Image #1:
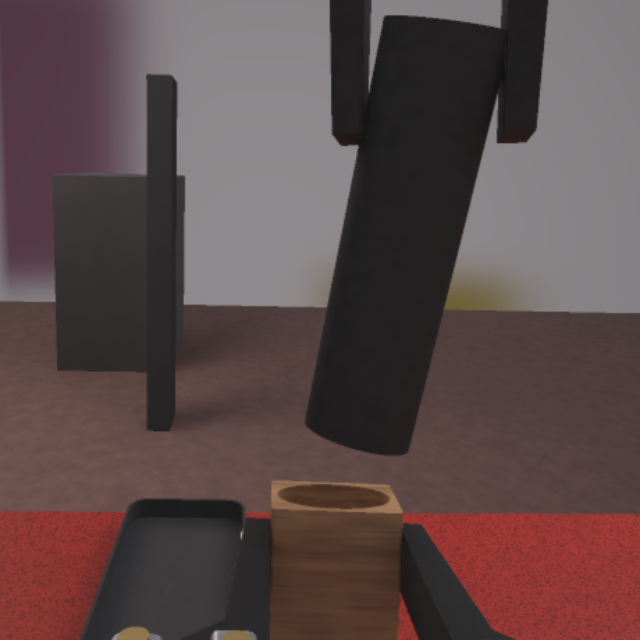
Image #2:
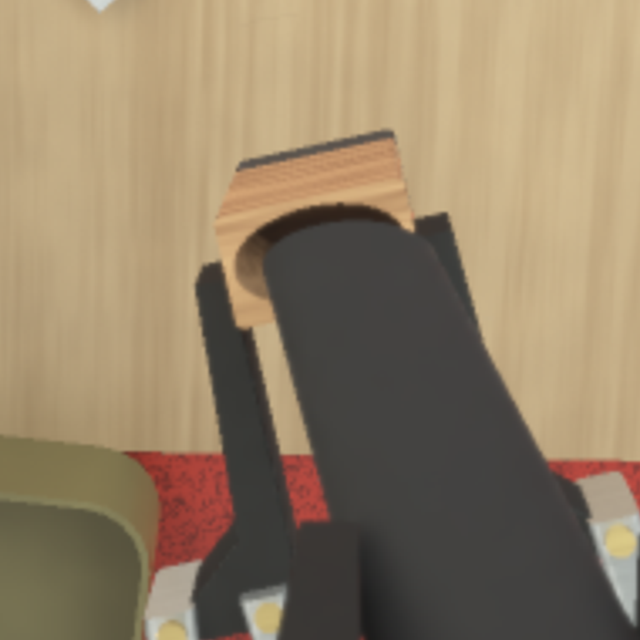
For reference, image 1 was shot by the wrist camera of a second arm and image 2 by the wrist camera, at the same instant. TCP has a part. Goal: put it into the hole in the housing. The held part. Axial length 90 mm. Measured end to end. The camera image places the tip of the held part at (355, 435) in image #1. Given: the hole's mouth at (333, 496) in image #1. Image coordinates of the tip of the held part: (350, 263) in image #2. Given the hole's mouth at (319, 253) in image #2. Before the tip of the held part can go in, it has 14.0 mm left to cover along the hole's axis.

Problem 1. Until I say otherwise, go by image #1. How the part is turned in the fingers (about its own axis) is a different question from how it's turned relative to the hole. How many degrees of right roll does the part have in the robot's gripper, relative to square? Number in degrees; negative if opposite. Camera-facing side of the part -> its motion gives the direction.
-1
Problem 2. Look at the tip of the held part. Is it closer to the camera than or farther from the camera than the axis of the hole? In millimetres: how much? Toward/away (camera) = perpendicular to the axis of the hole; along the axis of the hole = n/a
Farther, 1.6 mm
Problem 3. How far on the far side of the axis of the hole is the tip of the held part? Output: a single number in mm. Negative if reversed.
1.6
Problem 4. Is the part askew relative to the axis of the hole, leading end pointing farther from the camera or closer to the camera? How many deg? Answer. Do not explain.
Farther, 13°
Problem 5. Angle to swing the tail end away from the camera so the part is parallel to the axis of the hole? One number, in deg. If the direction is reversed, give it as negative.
13
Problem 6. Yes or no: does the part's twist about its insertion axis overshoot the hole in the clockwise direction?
Yes
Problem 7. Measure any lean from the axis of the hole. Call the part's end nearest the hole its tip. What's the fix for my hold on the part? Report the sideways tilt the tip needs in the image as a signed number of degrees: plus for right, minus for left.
9°
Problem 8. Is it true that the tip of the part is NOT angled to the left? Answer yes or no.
no
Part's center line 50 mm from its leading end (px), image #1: (402, 225)
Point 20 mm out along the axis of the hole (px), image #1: (336, 409)
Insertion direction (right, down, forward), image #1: [-0.03, 1.00, 0.01]
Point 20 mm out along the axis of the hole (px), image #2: (316, 289)
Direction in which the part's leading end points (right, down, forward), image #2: [-0.17, -0.23, 0.96]
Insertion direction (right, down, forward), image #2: [0.01, -0.02, 1.00]
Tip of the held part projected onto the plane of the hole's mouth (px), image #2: (350, 240)
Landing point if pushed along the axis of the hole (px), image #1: (353, 495)
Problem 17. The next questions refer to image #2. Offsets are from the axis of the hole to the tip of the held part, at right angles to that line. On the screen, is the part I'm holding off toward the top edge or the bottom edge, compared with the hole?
top
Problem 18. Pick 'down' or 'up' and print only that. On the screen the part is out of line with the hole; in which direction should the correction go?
down
